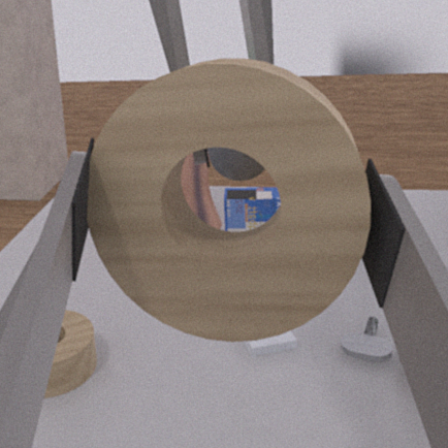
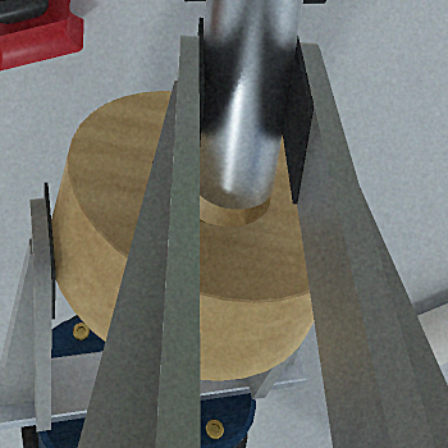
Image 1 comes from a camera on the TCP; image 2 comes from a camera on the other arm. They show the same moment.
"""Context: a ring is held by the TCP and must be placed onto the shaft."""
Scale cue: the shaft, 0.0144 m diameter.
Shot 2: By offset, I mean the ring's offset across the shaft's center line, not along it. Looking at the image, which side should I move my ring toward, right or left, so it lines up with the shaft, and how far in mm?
Right, 3.7 mm
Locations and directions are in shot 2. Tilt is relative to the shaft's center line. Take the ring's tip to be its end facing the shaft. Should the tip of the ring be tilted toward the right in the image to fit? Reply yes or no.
no
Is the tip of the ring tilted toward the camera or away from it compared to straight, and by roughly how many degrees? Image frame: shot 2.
Away from the camera, 2.9°
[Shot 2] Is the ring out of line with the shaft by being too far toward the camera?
No
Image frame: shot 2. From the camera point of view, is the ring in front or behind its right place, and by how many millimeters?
Behind, 5.1 mm
